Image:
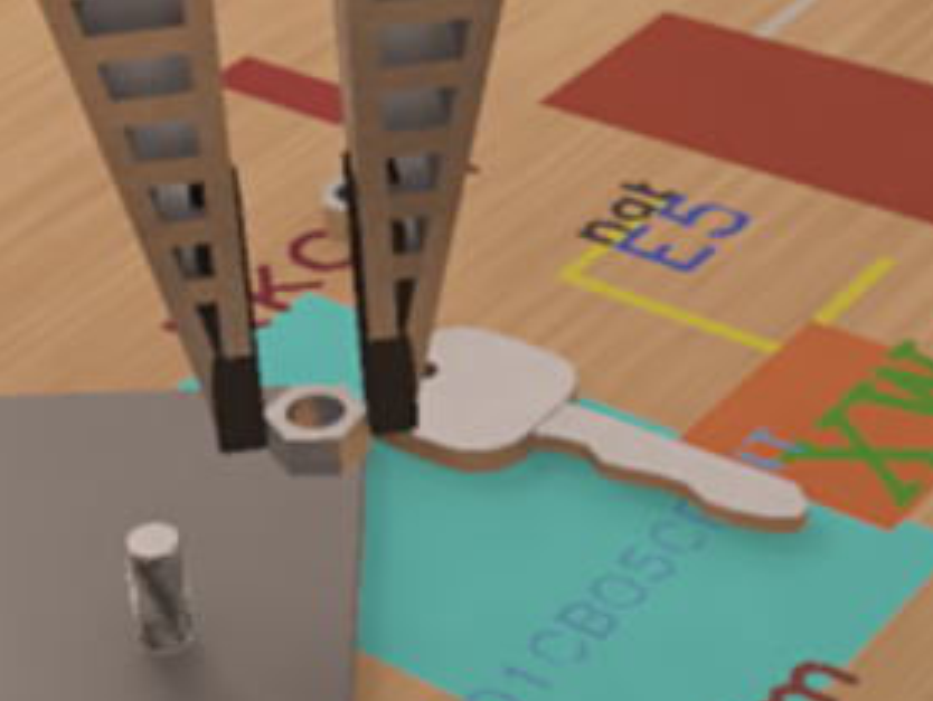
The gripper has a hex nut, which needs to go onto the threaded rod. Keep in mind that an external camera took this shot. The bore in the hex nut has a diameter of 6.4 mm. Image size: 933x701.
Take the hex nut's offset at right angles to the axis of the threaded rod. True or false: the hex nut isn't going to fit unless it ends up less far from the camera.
True
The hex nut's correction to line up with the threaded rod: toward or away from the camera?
Toward
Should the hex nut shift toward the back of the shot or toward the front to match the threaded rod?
Toward the front
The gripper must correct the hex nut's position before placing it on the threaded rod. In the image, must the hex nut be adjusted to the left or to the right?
To the left
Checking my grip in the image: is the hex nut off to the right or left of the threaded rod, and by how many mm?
Right, 18.6 mm
